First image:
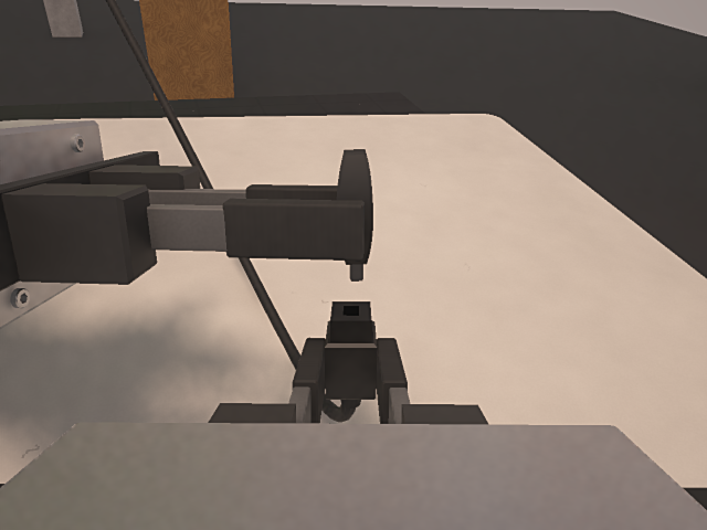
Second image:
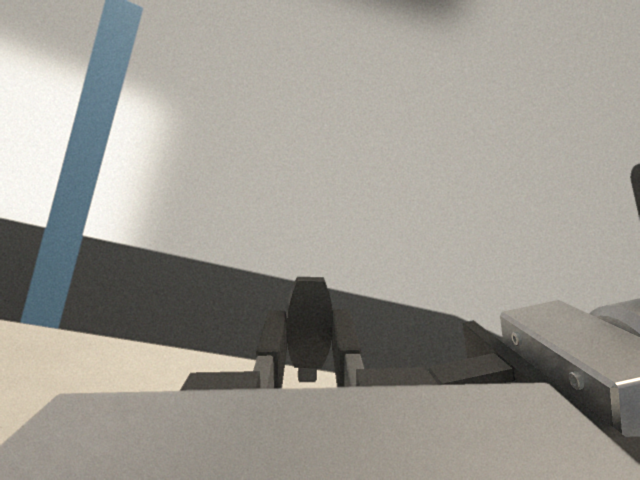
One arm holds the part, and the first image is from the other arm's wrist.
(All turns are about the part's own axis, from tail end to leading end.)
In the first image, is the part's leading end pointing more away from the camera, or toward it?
away
